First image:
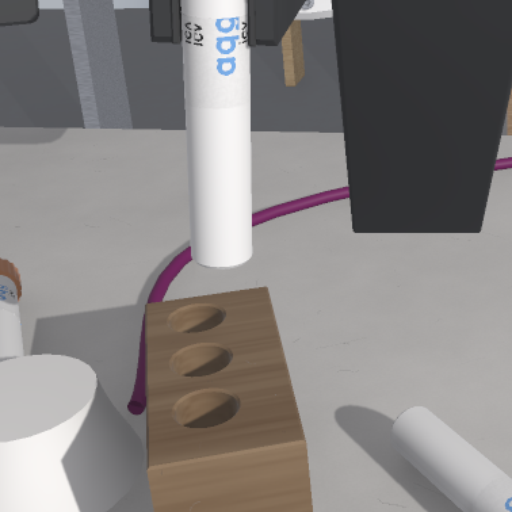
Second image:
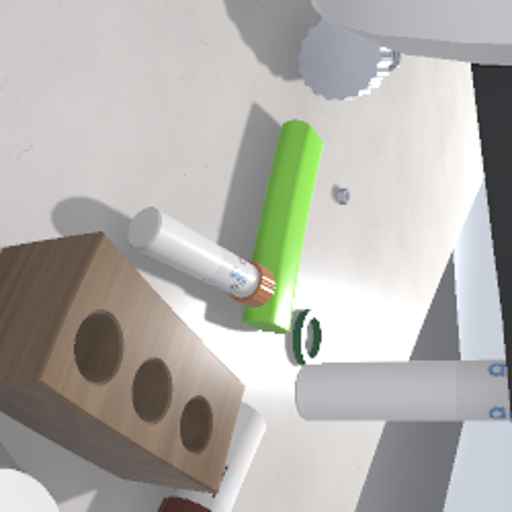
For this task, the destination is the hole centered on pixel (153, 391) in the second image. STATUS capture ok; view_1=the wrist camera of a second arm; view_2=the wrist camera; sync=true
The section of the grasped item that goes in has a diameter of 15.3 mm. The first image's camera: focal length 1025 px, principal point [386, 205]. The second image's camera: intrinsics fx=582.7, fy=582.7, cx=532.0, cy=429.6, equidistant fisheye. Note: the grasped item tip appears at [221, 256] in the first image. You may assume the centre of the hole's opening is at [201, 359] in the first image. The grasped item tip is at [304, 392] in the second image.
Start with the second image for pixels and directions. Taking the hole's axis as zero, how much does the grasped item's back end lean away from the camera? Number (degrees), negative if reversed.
2.6
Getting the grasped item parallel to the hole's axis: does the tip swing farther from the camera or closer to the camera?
farther
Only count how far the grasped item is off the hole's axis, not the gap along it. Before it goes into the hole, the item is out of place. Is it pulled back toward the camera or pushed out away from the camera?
Pushed out
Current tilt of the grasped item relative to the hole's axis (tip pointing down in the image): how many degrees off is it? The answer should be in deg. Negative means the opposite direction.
4.3
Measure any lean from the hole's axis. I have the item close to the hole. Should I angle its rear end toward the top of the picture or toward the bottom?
Bottom
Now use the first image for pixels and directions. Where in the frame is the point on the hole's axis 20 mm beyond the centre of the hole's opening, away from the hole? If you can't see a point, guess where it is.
[192, 296]
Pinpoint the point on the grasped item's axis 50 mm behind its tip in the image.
[216, 64]
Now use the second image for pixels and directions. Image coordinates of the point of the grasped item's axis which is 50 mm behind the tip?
[492, 390]
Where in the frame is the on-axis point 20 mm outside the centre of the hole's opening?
[212, 395]
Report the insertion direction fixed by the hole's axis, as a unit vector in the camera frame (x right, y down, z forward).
[-1.00, -0.08, 0.04]
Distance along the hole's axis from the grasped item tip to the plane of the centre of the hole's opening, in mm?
37.9 mm
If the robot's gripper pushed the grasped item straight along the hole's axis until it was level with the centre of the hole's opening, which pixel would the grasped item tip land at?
[190, 385]
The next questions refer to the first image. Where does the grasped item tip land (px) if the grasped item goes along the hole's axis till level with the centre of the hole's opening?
[237, 383]
